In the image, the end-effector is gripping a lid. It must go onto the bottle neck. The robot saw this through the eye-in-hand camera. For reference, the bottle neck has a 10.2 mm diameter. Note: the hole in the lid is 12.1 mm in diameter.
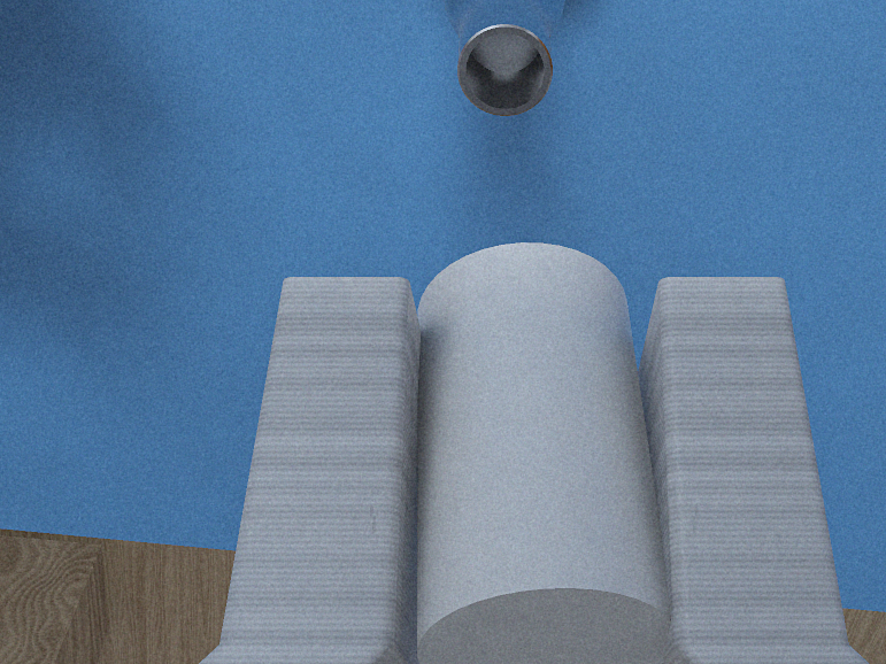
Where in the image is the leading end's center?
[522, 313]

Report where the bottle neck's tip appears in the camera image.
[505, 71]

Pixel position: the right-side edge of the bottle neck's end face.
[552, 71]

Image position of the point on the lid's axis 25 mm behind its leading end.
[543, 596]

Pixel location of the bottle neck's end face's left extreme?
[457, 72]

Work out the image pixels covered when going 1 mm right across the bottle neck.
9.3

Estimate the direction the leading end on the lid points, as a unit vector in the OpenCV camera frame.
[-0.06, -0.78, 0.62]

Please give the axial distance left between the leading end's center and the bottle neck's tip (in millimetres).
41.4 mm

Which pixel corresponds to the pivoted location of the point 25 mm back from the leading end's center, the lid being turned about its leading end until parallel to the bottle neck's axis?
[529, 529]

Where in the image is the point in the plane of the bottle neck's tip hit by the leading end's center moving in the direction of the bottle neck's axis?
[516, 108]

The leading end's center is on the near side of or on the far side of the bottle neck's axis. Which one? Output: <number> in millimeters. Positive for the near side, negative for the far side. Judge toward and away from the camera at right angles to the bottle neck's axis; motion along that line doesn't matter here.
-4.2

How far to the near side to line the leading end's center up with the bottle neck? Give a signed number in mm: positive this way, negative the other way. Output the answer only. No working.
4.2

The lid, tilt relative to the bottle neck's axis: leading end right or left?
left

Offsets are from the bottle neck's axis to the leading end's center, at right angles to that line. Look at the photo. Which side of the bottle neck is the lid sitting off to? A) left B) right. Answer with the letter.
B

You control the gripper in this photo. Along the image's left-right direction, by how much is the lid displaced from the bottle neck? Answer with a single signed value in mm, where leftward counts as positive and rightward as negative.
-1.2 mm

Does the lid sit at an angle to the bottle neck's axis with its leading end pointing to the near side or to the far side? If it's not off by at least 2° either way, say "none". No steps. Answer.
near side

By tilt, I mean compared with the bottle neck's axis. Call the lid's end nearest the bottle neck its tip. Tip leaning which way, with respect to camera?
Toward the camera.

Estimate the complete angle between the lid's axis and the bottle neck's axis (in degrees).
16.5°
